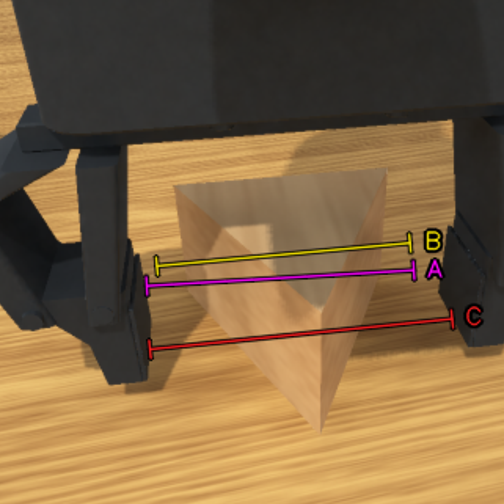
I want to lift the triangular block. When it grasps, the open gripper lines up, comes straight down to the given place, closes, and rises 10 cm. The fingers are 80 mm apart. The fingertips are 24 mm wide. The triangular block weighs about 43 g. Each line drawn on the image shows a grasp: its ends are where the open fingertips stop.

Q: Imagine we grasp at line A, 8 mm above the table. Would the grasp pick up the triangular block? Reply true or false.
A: true
